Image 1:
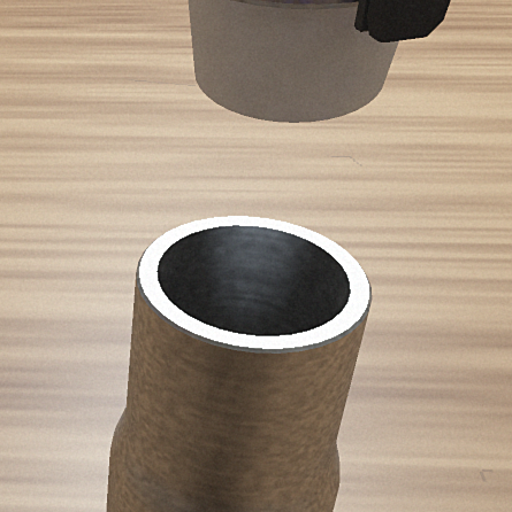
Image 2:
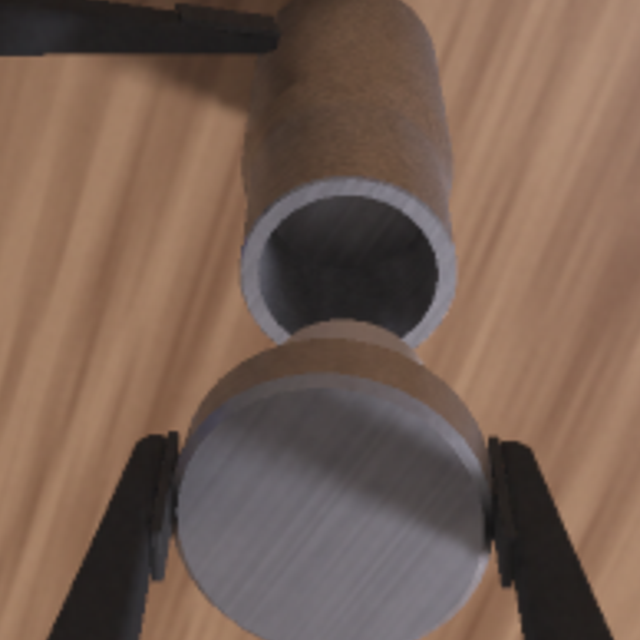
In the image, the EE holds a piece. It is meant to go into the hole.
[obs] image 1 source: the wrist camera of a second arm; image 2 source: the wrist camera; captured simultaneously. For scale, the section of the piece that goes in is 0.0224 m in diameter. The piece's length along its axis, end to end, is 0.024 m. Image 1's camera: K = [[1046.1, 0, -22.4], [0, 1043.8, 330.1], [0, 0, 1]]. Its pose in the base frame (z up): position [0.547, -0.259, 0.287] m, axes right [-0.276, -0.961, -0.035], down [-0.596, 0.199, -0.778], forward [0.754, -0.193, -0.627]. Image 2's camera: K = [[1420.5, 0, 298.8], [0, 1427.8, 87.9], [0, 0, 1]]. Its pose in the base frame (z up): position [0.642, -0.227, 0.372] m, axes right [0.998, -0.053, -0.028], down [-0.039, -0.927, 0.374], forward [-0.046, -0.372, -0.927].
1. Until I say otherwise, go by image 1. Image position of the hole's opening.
(252, 276)

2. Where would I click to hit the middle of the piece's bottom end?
(288, 71)

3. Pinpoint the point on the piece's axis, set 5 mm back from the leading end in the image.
(293, 28)

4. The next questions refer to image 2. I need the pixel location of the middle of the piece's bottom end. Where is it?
(346, 399)

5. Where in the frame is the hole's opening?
(347, 276)

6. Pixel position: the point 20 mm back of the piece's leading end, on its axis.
(332, 503)

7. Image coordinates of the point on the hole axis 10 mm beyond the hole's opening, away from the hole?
(348, 317)

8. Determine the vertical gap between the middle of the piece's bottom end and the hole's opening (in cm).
2.72 cm

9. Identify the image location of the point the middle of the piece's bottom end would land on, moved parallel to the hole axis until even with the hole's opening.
(345, 277)

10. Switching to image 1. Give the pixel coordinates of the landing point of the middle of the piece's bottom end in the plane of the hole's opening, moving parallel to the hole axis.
(254, 278)

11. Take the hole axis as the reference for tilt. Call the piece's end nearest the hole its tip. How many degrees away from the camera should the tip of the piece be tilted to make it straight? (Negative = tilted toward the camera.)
-6°

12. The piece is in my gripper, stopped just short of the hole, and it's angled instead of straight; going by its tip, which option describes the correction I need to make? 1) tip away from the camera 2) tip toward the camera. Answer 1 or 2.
2

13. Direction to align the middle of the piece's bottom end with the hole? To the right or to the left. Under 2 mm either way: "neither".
neither

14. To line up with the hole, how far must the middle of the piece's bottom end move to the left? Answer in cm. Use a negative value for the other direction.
0.03

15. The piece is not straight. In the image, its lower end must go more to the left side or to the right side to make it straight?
left

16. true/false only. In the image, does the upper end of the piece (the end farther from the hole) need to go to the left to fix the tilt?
false

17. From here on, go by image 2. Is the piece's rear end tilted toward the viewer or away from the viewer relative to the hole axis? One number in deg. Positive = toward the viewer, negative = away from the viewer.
5

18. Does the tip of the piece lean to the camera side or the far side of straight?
It leans to the far side, by 5°.

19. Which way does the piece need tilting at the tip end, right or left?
Left

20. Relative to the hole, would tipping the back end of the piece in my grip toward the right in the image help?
Yes
